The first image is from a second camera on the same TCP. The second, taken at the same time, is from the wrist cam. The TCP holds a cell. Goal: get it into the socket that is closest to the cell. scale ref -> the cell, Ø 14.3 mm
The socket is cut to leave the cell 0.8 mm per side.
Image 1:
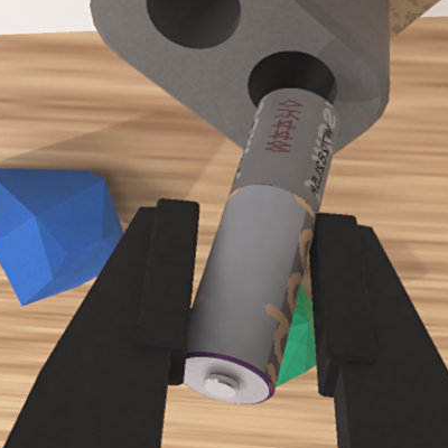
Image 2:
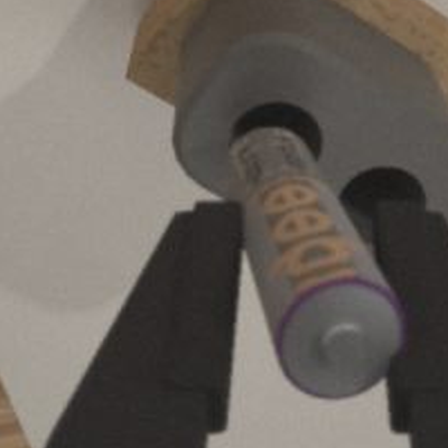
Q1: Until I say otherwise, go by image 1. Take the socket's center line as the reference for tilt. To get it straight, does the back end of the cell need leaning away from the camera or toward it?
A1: Toward the camera
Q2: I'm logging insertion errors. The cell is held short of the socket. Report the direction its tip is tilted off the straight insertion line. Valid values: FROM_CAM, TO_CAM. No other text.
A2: TO_CAM
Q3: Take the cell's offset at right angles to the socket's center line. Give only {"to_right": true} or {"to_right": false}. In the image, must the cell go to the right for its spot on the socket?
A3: {"to_right": false}
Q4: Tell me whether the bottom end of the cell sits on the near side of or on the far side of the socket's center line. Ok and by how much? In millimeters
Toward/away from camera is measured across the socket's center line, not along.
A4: 0.1 mm to the far side
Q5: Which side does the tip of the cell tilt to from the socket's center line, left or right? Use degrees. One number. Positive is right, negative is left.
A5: 6.9
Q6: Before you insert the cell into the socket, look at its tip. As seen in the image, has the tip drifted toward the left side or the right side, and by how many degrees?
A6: The right side, 6.9 degrees
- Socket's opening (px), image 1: [292, 88]
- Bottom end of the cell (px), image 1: [298, 117]
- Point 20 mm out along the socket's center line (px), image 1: [282, 163]
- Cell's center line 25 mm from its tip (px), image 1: [265, 234]
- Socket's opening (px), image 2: [275, 144]
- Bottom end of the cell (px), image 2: [267, 169]
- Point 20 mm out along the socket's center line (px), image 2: [283, 211]
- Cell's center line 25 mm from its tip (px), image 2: [297, 238]
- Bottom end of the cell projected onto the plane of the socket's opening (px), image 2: [265, 144]
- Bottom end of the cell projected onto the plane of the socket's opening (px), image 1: [302, 90]
